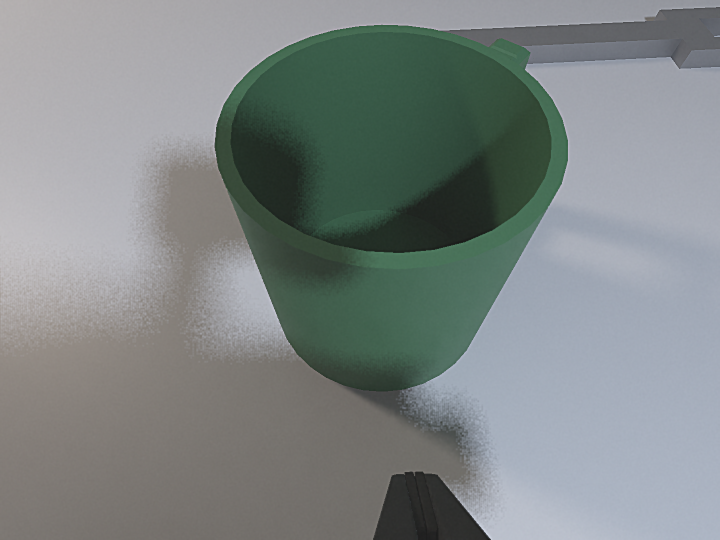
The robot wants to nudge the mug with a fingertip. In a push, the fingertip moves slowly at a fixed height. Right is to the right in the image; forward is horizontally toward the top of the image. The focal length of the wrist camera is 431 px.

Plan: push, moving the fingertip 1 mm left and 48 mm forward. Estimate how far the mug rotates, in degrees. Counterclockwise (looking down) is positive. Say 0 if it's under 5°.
0

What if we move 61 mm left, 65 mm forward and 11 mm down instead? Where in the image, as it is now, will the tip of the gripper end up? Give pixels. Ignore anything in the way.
[210, 266]
